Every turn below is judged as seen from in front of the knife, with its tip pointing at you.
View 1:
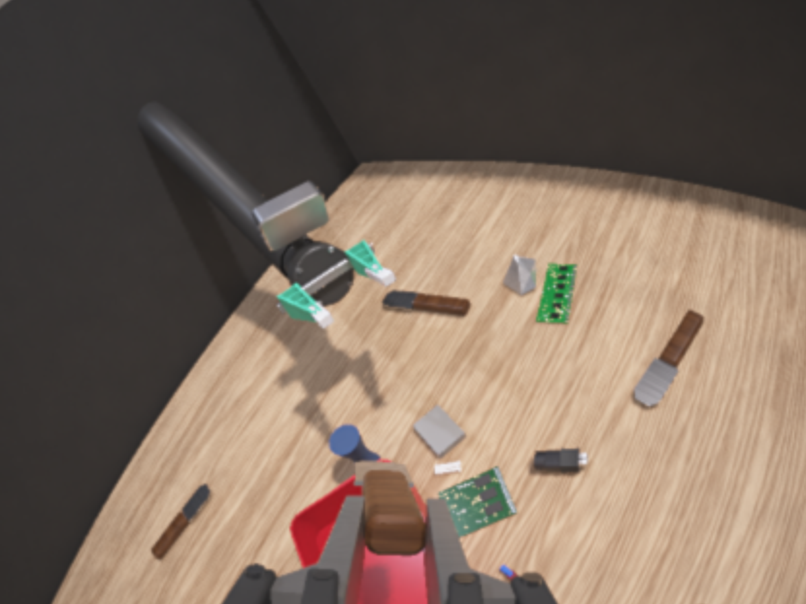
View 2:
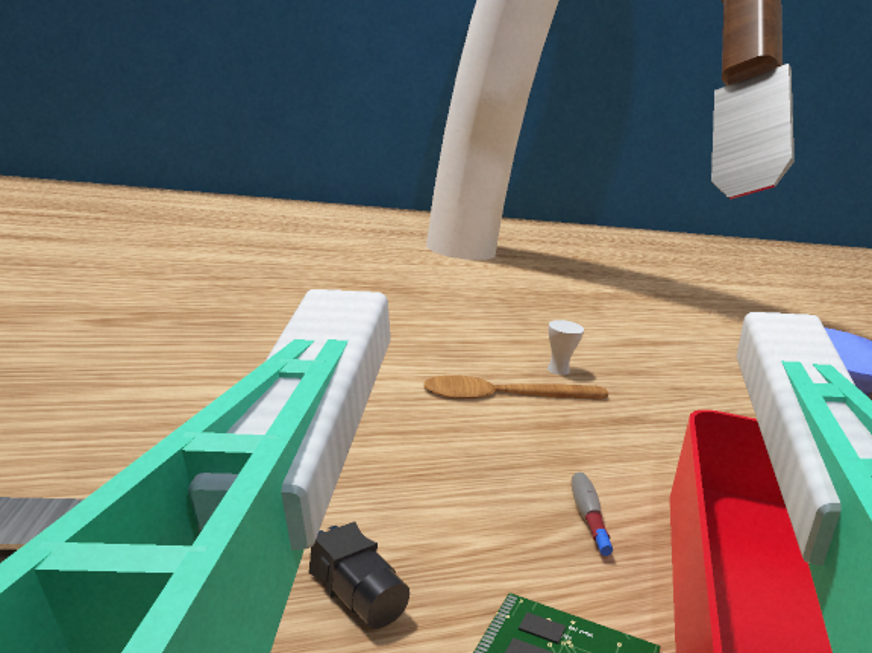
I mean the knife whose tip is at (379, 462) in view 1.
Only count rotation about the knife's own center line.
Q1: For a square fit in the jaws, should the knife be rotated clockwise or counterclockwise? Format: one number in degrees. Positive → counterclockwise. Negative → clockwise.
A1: -2
